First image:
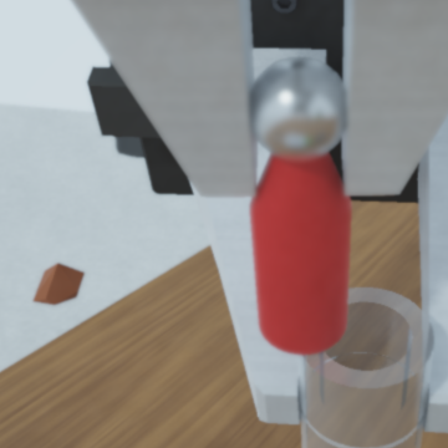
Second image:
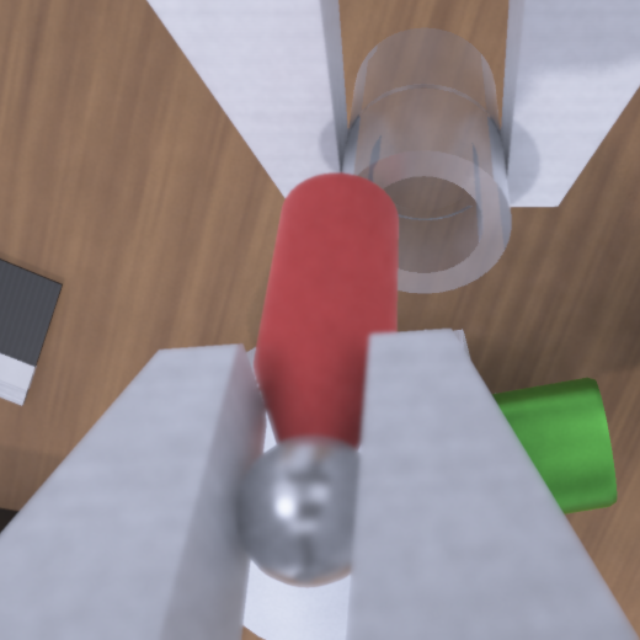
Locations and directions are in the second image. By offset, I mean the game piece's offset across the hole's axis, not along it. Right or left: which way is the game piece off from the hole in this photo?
It's off to the left.

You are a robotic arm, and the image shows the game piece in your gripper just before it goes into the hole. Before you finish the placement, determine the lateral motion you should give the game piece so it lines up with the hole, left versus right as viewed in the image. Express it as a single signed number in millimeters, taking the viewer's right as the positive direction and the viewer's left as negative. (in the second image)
+9 mm

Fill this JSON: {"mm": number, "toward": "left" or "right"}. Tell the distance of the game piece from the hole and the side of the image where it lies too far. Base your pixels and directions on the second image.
{"mm": 9, "toward": "left"}

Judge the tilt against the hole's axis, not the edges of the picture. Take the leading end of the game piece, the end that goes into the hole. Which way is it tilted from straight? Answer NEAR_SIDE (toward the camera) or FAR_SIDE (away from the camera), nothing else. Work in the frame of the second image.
NEAR_SIDE

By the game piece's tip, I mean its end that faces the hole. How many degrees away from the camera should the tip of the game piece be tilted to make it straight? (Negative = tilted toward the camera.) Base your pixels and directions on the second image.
2.4°

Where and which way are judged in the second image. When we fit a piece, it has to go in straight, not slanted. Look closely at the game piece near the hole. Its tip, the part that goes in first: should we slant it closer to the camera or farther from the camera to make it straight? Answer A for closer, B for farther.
B
